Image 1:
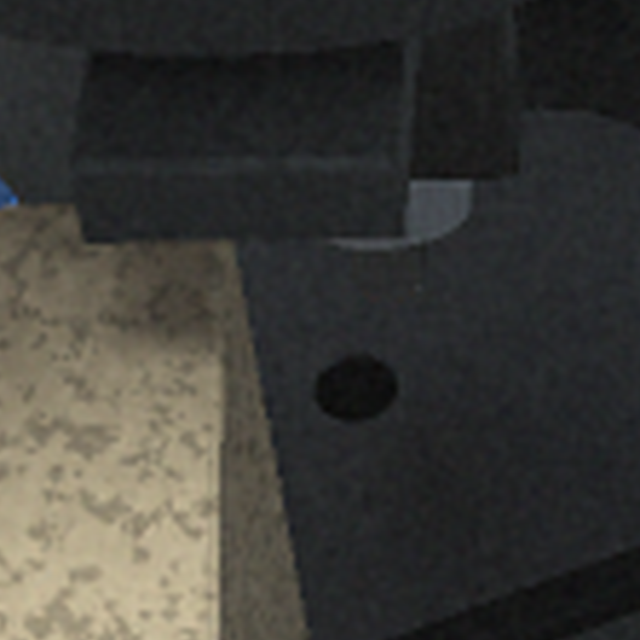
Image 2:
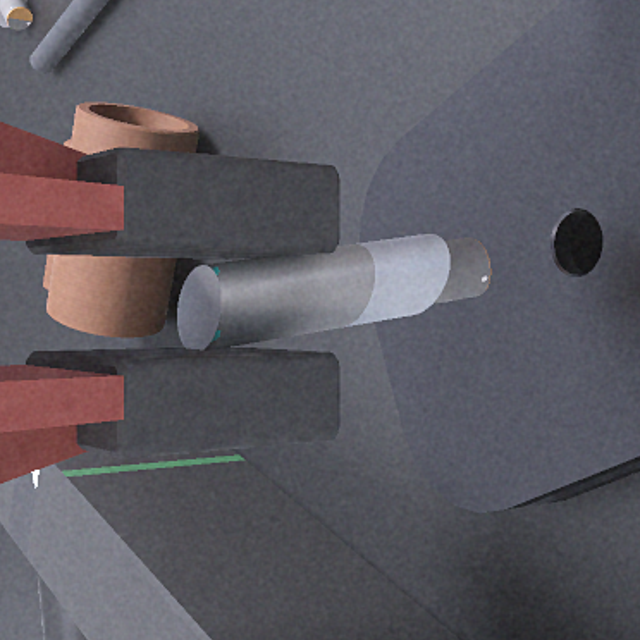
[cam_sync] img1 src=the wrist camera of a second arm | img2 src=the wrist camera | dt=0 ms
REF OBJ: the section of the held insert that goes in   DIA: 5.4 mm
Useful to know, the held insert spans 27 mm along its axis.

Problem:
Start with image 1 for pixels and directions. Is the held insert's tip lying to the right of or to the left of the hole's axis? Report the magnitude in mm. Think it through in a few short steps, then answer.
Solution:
Tip at [387, 278], hole at [356, 387]
Gap along the axis ≈ 10.0 mm
Pushed straight in, it lands at [399, 361]
Its miss has a component of 46.0 px to the right
Scale that way ≈ 13.34 px/mm
Offset = 46.0 / 13.34 = 3.4 mm
Final answer: 3.4 mm right
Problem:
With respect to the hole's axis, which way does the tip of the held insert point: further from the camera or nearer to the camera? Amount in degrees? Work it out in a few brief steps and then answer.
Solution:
If it were straight, the held insert would be seen about 39° from end-on
It's seen about 46° from end-on
Its rear end leans 46 - 39 = 7° further from the camera, so its tip points nearer to the camera
Final answer: 7° nearer
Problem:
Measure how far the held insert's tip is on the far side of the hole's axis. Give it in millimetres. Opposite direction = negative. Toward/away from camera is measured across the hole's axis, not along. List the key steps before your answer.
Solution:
Image 1: tip at [387, 278], hole at [356, 387]
Image 2: tip at [474, 266], hole at [576, 242]
Let g be the gap along the axis, d the offset away from image 1's camera, and s the offset to the right in image 1
s ≈ 3.4 mm
In image 1 it looks 7.4 mm out along the axis: 0.6 g + 0.8 d - 0.01 s = 7.4
In image 2 it looks 8.9 mm out along the axis: 0.67 g - 0.18 d + 0.72 s = 8.9
Solving: g = 10.1 mm, d = 1.7 mm
Final answer: +1.7
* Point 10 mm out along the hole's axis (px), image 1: [343, 304]
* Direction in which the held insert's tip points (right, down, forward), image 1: [-0.13, 0.76, 0.64]
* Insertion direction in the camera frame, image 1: [0.03, 0.66, 0.75]
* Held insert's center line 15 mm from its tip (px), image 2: [327, 289]
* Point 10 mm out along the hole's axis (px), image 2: [498, 239]
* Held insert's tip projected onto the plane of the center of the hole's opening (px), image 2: [551, 268]
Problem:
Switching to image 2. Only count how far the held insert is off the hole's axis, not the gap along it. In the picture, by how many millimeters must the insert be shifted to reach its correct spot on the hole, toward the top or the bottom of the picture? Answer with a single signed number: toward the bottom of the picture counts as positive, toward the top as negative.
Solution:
-2.5 mm
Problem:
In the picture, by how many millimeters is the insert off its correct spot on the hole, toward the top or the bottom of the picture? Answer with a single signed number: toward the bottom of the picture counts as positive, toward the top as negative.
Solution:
+2.5 mm
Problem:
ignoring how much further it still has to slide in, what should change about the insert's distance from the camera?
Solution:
make it closer
